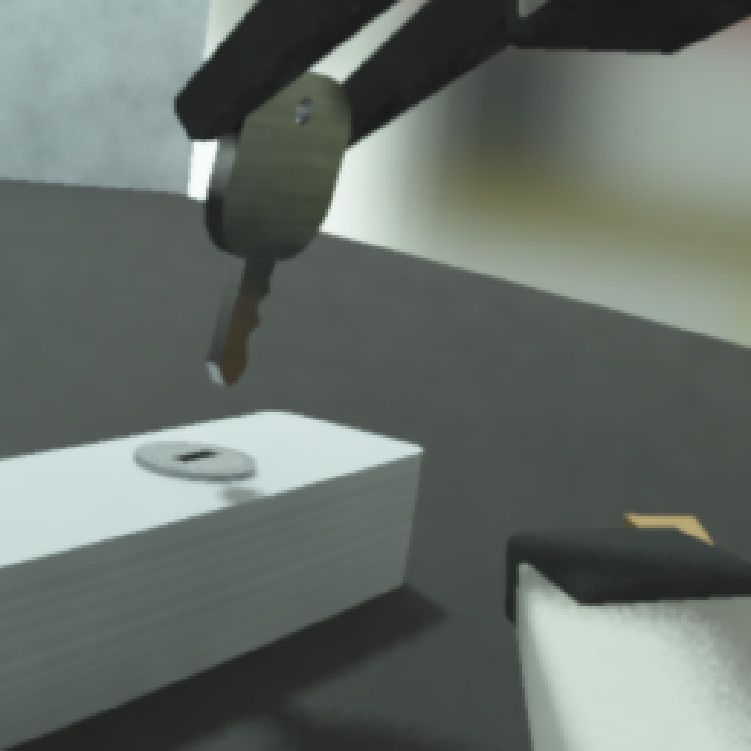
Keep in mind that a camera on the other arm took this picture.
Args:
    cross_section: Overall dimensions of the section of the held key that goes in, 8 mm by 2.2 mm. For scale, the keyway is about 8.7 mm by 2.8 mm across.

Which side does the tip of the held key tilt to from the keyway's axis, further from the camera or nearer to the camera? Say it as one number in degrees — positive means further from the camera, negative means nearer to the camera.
4

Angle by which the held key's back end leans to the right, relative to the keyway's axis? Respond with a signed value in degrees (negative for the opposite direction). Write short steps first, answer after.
Tip at [223, 382]
30 mm back along its center line: [277, 177]
If it were straight, that would be at [247, 171]
The difference has a component of 29.8 px to the right
At about 7.24 px/mm, that's 29.8 / 7.24 = 4.1 mm
Its back end leans asin(4.1 / 30) = 8° that way, so its tip points to the left
Answer: 8

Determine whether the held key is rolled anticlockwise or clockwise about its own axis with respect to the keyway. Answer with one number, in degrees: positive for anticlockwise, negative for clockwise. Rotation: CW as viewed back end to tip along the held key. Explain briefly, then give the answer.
Across its tip, its midline runs from [217, 379] to [229, 385]
Matched to the keyway, that would run from [217, 379] to [229, 385]
So it's rolled about 0°
Answer: 0
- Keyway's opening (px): [196, 456]
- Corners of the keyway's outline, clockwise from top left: [169, 458], [206, 450], [221, 454], [185, 462]
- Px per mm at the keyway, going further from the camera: 1.7
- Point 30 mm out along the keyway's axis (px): [219, 251]
